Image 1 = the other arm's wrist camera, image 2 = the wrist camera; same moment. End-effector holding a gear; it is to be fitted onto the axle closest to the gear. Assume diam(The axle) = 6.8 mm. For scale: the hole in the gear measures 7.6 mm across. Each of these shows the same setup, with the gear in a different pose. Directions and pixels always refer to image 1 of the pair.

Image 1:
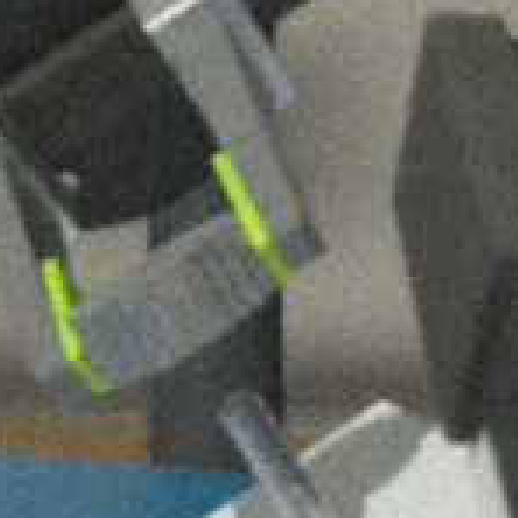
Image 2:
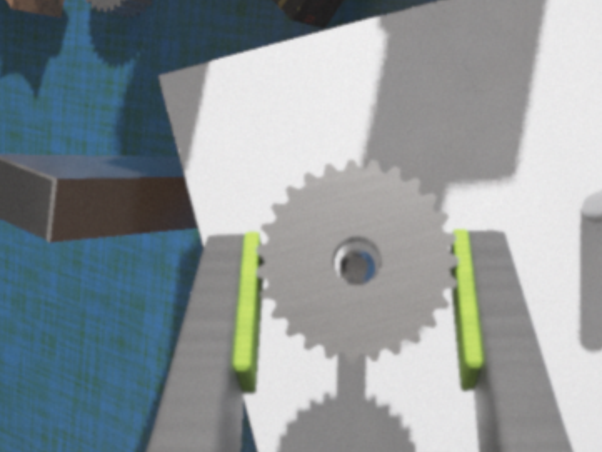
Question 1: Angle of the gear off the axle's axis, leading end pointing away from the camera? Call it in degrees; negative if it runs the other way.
0.0

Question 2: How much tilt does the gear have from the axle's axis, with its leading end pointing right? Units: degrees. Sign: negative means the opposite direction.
0.0
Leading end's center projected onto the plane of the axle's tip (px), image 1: (234, 397)

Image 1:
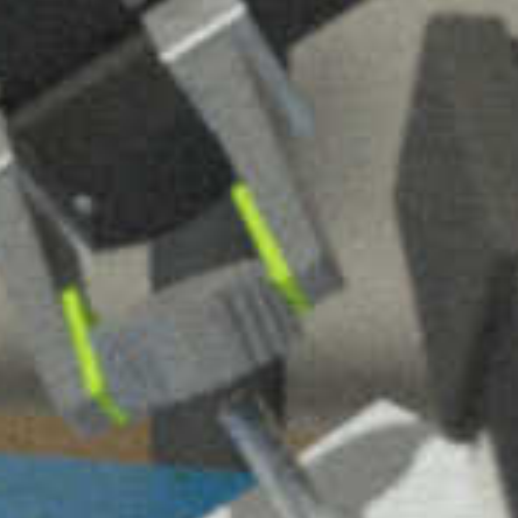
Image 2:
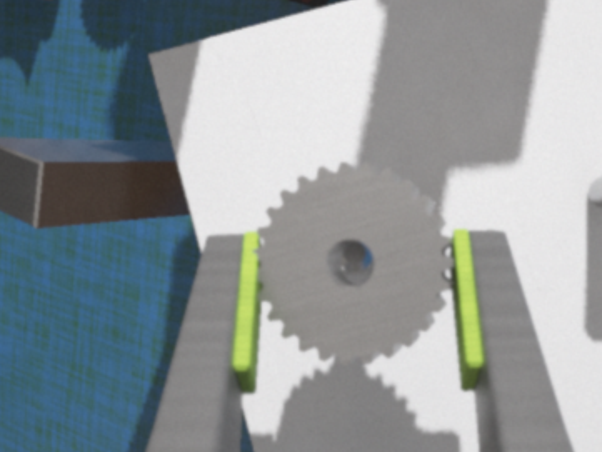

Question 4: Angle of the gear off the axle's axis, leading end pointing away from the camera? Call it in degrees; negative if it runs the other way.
-0.6

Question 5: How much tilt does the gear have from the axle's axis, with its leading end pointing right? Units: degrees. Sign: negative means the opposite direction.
-9.9
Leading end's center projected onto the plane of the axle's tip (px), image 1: (227, 398)

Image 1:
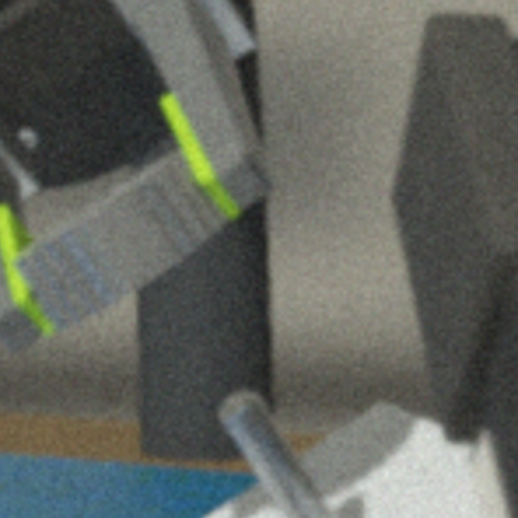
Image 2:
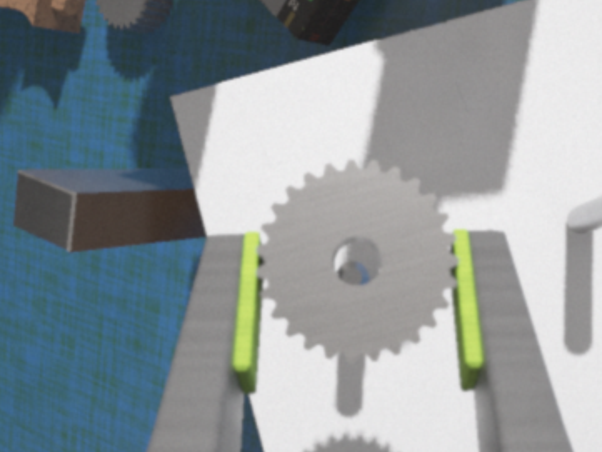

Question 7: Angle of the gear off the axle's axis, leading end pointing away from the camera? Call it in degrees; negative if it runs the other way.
-0.1

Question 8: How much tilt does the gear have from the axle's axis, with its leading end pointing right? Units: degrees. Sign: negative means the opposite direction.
1.1
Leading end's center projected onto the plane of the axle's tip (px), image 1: (225, 405)

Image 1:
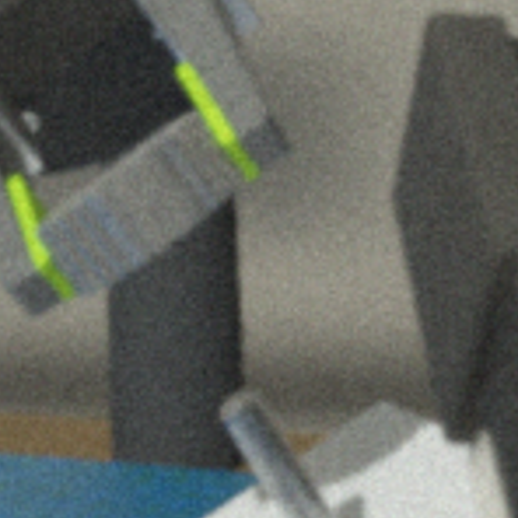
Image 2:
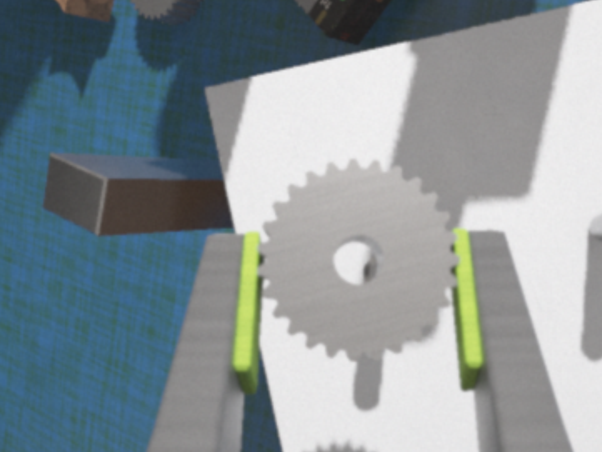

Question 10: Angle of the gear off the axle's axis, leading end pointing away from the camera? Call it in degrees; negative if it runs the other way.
0.8

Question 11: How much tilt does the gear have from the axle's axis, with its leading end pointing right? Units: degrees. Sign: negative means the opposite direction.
4.5
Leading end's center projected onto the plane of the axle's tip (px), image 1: (257, 384)

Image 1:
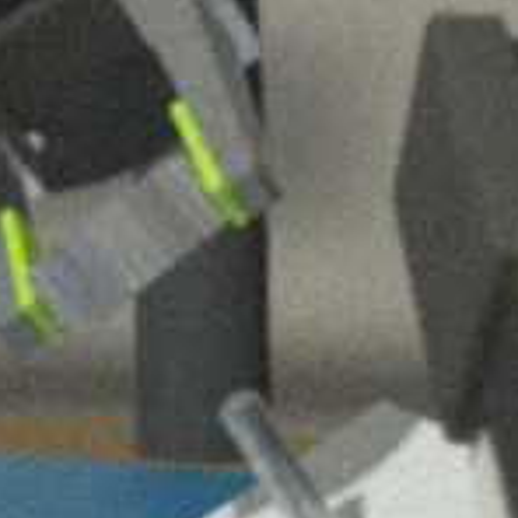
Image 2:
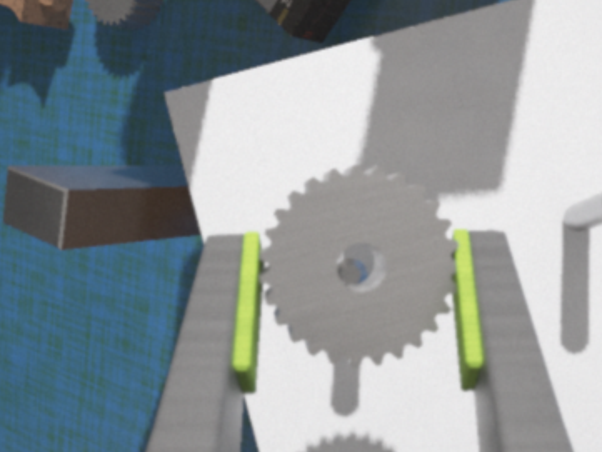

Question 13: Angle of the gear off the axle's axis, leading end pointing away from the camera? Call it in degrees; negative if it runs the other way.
-7.2

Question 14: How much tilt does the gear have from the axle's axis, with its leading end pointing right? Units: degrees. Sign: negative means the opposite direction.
5.9
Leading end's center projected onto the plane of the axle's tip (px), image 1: (231, 402)
